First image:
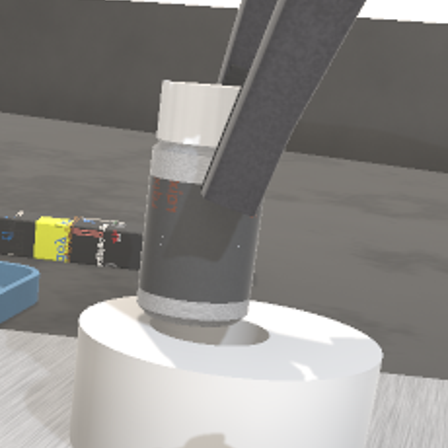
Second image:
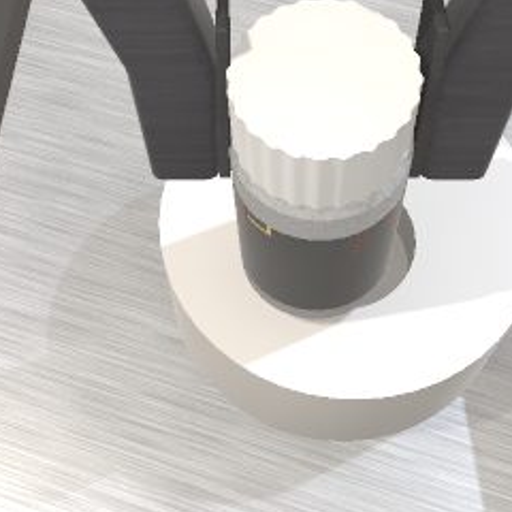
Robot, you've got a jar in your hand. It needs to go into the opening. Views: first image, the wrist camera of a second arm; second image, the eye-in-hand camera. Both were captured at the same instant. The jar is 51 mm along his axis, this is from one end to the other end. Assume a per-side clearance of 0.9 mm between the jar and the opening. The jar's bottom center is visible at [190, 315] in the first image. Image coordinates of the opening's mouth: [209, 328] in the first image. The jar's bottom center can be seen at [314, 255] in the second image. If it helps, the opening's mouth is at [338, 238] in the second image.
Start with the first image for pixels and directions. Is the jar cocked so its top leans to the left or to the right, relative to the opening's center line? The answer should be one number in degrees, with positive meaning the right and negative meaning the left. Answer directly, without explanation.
0
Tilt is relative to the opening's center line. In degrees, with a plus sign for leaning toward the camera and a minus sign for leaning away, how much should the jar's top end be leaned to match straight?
+2°
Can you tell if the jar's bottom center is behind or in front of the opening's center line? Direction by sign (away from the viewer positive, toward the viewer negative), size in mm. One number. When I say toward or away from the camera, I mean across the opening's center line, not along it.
3.8
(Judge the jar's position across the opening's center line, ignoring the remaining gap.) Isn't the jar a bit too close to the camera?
No
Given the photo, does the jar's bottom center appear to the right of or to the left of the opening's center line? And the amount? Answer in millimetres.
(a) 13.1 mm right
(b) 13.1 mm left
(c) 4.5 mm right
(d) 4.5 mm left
d
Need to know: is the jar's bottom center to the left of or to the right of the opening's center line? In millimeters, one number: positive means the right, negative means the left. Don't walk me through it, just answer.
-4.5
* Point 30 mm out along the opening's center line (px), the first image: [226, 195]
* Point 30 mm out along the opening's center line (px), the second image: [353, 146]
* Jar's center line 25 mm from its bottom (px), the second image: [318, 182]
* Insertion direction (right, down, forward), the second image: [0.02, 0.37, 0.93]
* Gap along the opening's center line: 1.6 mm
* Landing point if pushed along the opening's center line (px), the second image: [314, 259]
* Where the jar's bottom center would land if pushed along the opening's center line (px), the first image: [190, 321]
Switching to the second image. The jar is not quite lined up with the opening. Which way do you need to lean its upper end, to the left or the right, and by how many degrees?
To the right, 2°
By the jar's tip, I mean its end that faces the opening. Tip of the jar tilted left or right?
Right
